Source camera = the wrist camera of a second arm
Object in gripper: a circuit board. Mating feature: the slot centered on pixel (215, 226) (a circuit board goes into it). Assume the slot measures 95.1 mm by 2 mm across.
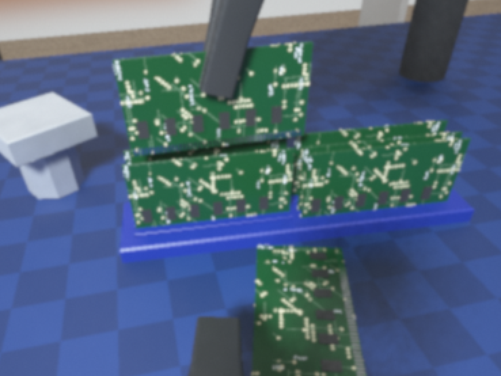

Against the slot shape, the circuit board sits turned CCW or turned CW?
CCW
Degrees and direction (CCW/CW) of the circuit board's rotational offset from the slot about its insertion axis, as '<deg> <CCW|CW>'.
3 CCW
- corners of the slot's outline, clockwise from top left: [138, 234], [289, 217], [290, 219], [138, 236]
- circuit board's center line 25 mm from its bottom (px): [218, 100]
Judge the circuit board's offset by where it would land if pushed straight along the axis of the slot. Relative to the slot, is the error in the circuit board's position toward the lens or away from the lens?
Away from the lens
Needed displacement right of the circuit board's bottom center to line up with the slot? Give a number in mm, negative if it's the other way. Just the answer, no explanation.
-5.3
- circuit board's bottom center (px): [220, 145]
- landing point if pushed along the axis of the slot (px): [223, 215]
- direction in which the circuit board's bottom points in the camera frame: [0.03, 0.77, 0.64]
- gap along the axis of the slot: 48.6 mm
